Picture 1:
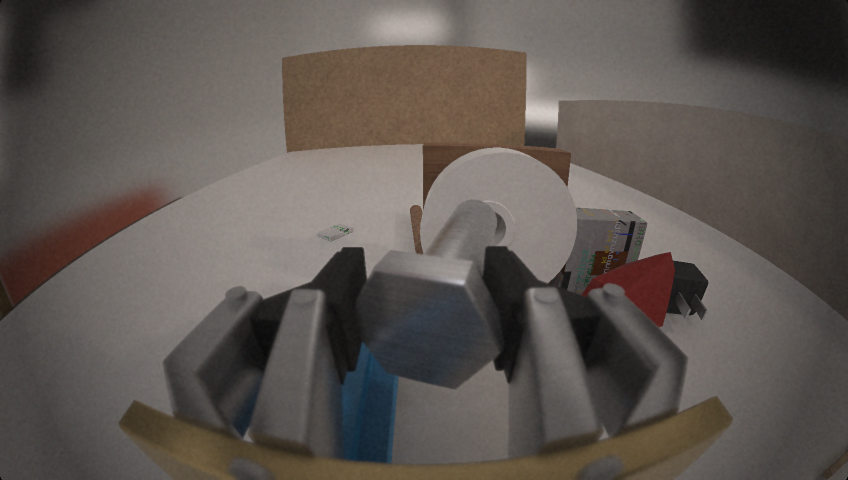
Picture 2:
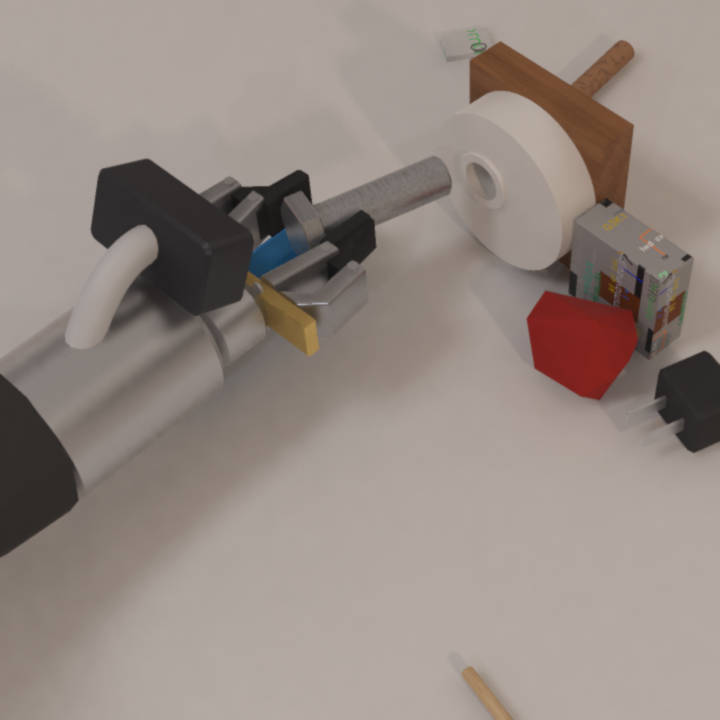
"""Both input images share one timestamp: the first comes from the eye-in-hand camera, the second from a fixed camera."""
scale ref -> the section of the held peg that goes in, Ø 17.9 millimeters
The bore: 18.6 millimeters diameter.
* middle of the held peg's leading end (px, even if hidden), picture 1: (474,220)
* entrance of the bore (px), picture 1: (486,229)
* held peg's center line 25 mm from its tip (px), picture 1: (462,246)
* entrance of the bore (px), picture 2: (481,181)
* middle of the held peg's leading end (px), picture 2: (443,174)
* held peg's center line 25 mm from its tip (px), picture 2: (390,196)
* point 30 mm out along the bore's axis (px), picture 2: (429,216)
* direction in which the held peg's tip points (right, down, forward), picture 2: [0.89, -0.40, 0.24]
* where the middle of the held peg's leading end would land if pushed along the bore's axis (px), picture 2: (469,156)
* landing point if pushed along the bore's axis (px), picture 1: (471,208)
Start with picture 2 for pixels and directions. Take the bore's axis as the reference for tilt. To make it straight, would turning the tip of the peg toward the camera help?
No
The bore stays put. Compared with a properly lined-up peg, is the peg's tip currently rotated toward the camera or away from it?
The tip is rotated 9° toward the camera.
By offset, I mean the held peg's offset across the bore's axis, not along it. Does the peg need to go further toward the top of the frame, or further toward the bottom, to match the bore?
Further toward the bottom
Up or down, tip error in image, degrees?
Down 10°
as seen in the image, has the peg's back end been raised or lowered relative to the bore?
it's been raised.
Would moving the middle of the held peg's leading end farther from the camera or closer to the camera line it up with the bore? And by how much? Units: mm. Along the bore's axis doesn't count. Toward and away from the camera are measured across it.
3.6 mm farther
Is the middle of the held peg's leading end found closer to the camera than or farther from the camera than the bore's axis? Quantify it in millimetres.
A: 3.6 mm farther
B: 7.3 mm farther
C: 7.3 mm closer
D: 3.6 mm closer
D
